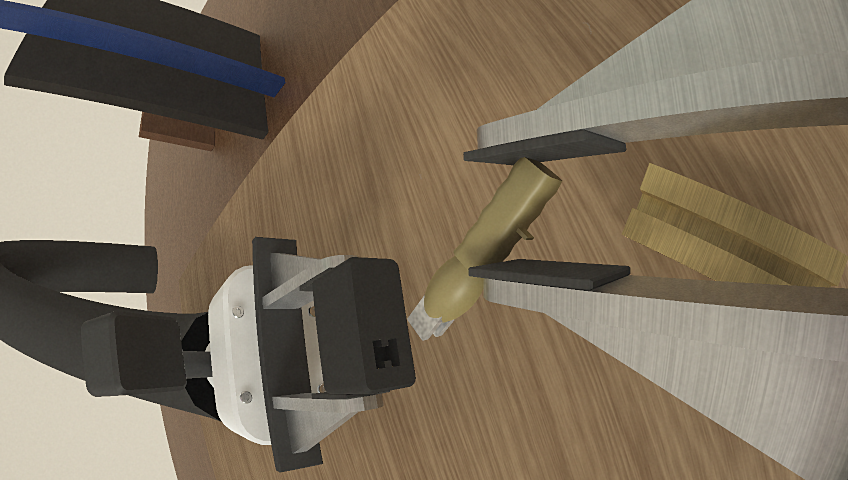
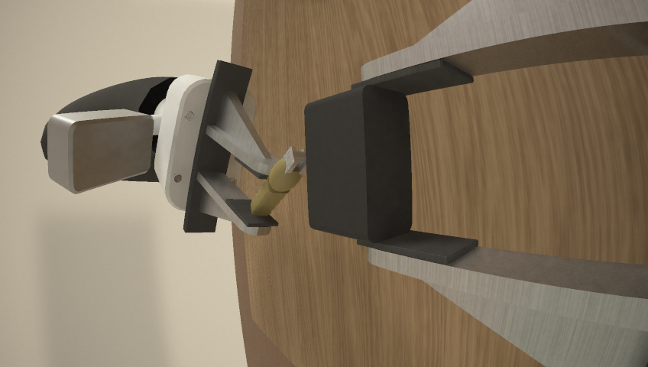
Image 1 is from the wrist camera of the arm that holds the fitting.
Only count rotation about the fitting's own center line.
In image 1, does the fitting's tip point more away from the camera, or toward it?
Away
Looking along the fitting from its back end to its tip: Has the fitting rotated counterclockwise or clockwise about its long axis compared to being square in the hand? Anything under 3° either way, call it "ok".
Clockwise
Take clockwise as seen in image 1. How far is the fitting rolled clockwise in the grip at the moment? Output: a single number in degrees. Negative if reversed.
7.1
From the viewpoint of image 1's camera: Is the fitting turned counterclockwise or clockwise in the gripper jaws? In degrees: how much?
7.1° clockwise
